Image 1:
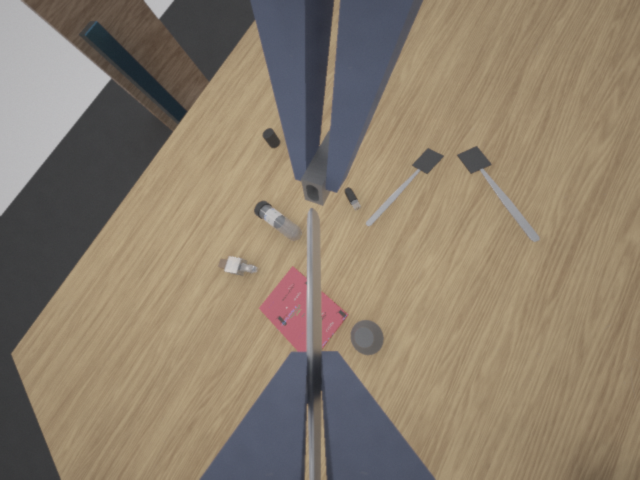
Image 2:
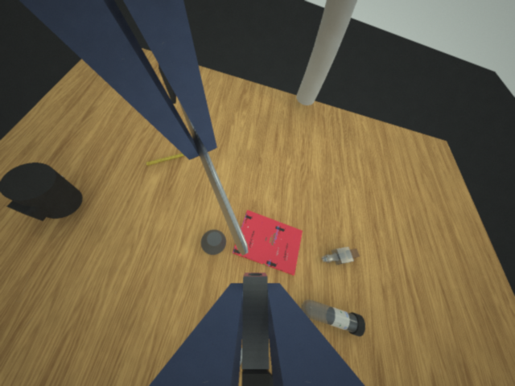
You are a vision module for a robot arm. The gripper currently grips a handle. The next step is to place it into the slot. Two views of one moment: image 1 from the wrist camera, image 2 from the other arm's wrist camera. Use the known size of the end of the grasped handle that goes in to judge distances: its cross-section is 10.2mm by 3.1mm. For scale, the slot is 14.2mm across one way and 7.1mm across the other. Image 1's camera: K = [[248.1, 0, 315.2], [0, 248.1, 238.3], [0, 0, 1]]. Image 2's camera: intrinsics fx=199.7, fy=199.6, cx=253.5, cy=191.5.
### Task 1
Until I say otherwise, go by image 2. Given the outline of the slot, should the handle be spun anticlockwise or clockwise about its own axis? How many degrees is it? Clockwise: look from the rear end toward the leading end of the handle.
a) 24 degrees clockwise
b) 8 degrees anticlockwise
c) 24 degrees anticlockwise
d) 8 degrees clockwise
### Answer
a

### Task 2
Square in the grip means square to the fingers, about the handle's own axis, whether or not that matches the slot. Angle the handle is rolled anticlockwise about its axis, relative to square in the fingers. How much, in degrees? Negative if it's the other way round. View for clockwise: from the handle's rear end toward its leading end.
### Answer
29

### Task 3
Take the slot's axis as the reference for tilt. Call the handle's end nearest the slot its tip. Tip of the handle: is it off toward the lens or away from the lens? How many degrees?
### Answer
Toward the lens, 2°

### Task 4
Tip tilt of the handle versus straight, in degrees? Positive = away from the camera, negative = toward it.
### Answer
-2°

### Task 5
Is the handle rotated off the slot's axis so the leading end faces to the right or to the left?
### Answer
Right

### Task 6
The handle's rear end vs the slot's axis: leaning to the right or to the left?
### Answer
Left

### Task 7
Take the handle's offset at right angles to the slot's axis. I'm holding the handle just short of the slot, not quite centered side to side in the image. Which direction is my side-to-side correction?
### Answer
Rightward.

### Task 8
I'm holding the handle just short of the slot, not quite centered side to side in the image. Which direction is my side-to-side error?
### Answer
Leftward.
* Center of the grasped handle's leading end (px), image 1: (313, 210)
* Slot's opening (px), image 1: (312, 193)
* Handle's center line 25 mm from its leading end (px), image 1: (314, 256)
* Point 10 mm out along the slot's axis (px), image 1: (304, 208)
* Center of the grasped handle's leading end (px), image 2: (245, 254)
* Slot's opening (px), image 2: (255, 274)
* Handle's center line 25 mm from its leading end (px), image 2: (227, 211)
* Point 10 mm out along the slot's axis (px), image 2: (255, 254)
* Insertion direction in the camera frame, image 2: [0.00, 0.96, -0.30]
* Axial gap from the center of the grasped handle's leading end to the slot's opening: 9.9 mm
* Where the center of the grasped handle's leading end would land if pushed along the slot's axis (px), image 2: (245, 274)
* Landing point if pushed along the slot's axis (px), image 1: (321, 195)
